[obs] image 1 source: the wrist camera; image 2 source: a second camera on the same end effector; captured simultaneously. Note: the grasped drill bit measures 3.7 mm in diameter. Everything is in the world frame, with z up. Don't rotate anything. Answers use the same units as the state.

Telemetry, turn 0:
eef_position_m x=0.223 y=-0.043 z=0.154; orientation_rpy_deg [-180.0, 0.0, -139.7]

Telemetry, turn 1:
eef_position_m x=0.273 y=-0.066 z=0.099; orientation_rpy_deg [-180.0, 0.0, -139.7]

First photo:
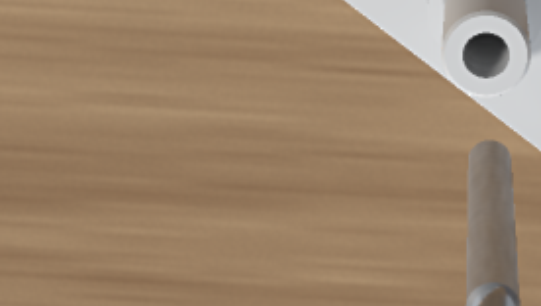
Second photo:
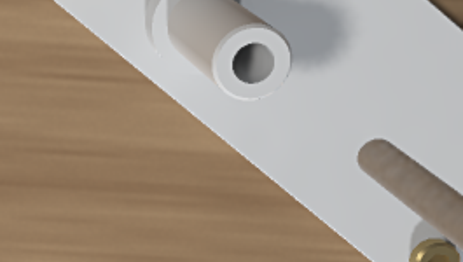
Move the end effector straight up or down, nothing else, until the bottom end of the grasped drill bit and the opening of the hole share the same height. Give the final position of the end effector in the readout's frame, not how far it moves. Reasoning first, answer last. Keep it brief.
Now at x=0.273 y=-0.066 z=0.099
Move by x=0.000 y=0.000 z=-0.031
x: 0.273 + 0.000 = 0.273
y: -0.066 + 0.000 = -0.066
z: 0.099 - 0.031 = 0.068
Final answer: x=0.273 y=-0.066 z=0.068
